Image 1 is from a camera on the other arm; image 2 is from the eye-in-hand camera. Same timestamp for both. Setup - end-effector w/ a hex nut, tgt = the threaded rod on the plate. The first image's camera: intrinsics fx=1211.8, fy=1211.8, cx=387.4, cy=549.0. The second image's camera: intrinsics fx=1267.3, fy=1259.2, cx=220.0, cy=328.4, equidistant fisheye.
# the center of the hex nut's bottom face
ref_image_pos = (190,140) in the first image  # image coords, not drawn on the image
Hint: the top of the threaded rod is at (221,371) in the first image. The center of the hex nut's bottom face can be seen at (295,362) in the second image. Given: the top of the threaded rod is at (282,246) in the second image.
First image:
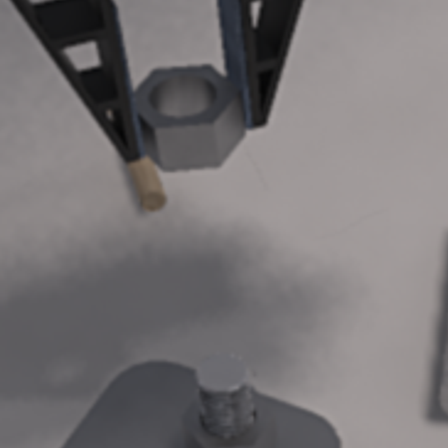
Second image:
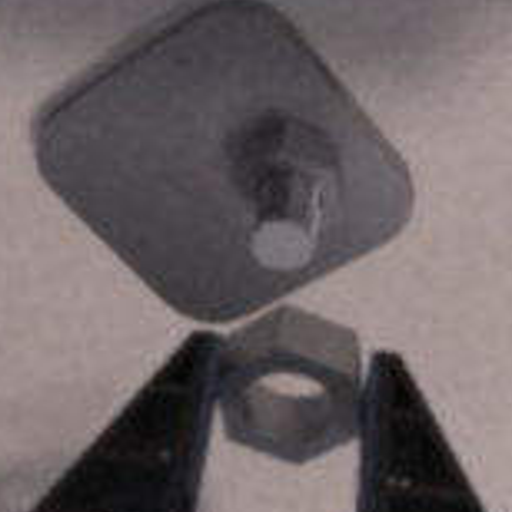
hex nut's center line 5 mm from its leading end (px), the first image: (186,114)
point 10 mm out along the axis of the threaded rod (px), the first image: (216,334)
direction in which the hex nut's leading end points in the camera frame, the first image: [0.02, 0.57, 0.82]
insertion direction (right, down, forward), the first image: [-0.02, 0.55, 0.84]
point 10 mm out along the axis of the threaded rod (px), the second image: (276,287)
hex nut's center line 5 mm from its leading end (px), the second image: (291,389)
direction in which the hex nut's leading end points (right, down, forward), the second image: [0.14, -0.62, 0.77]
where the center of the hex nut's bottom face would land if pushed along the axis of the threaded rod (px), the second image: (316,173)
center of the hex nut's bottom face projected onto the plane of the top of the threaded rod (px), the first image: (215,314)
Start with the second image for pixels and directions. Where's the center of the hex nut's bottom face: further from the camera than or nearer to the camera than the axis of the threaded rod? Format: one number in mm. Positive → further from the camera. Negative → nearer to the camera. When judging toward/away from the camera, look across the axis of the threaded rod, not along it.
-14
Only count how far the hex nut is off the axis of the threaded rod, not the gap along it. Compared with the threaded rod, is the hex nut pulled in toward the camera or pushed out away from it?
Pulled in
